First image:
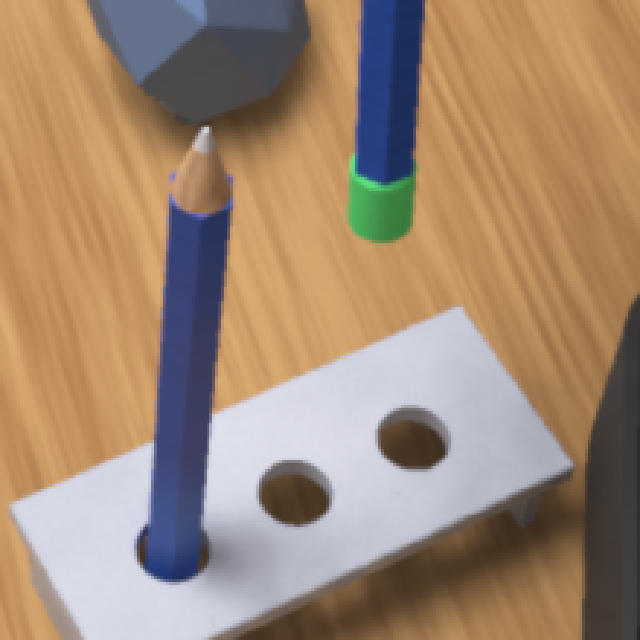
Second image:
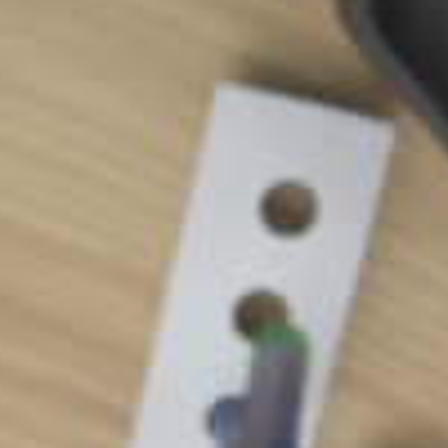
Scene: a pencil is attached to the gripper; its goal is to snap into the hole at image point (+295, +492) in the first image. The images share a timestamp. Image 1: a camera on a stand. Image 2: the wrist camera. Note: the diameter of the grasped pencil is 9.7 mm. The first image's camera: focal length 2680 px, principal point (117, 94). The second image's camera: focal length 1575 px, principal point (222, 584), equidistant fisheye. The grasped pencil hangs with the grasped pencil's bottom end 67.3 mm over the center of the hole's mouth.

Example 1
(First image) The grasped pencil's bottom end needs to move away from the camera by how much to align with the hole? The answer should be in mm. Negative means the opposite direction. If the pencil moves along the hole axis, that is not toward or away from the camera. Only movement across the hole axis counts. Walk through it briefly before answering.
The first image: leading end at (380, 222), hole at (295, 492)
The second image: leading end at (281, 349), hole at (261, 317)
Let g be the gap along the axis, d the offset away from the first image's camera, and s the offset to the right in the first image
s ≈ 6.4 mm
In the first image it looks 41.3 mm out along the axis: 0.5 g + 0.87 d - 0.01 s = 41.3
In the second image it looks 5.7 mm out along the axis: 0.24 g - 0.88 d - 0.41 s = 5.7
Solving: g = 67.3 mm, d = 8.9 mm
=> -8.9

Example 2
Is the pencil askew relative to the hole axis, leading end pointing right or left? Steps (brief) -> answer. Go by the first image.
Leading end at (380, 222)
30 mm back along its center line: (388, 84)
If it were straight, that would be at (401, 99)
The difference has a component of 15.6 px left
At about 7.2 px/mm, that's 15.6 / 7.2 = 2.2 mm
Its rear end leans asin(2.2 / 30) = 4° that way, so its leading end points right
=> Right

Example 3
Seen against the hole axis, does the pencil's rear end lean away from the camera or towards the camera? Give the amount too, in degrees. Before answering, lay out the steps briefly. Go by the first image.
If it were straight, the pencil would be seen about 36° from end-on
It's seen about 40° from end-on
Its rear end leans 40 - 36 = 4° away from the camera, so its leading end points towards the camera
=> Away, 4 deg
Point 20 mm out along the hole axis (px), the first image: (304, 431)
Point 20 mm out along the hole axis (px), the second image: (266, 342)
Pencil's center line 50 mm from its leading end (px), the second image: (266, 440)
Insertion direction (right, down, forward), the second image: [-0.03, -0.40, 0.92]
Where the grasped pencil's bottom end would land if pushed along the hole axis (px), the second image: (258, 263)
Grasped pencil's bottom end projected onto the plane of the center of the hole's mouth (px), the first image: (340, 452)

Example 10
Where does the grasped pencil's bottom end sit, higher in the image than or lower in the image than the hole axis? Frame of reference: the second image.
Higher

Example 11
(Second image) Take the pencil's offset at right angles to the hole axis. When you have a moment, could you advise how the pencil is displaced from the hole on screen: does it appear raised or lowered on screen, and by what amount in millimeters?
Raised, 11.2 mm
